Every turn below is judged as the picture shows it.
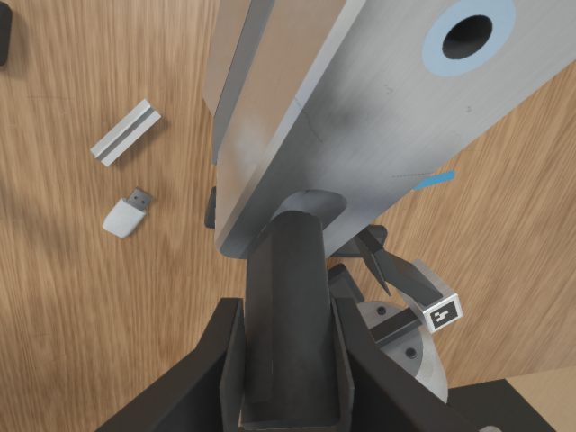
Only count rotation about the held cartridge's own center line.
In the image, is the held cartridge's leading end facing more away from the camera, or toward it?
Away

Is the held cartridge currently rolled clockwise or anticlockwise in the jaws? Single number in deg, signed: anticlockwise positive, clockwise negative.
-26
